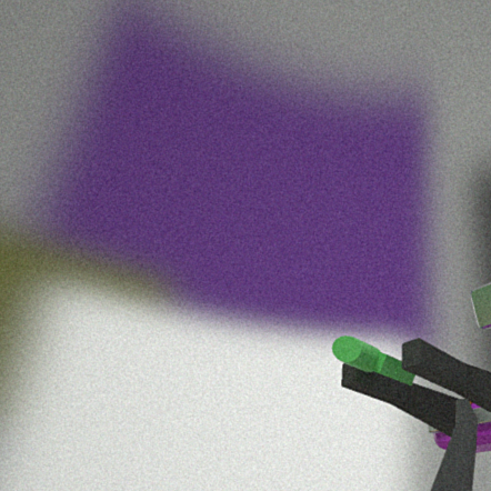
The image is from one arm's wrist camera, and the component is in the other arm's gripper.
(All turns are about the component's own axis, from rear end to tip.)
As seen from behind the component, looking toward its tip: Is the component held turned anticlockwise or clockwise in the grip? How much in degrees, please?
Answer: 29° anticlockwise
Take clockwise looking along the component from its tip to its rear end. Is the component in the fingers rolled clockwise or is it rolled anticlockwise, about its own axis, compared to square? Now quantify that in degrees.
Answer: 29° clockwise
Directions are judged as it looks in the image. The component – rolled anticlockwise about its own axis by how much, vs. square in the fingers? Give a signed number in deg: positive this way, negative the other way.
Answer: -29
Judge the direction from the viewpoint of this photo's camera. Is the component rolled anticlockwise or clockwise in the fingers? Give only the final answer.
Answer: Clockwise
